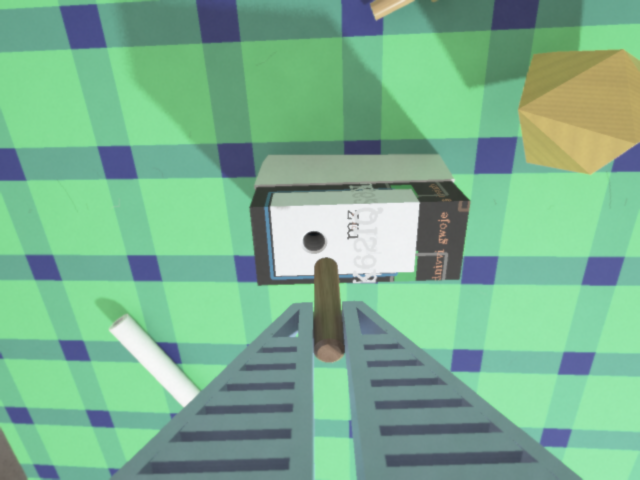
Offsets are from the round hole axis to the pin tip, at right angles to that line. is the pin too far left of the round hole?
no

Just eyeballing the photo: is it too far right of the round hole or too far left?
It's too far right.

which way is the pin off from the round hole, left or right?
right

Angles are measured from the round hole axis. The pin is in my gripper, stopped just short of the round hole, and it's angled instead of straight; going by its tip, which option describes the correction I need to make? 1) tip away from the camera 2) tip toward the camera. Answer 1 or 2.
1
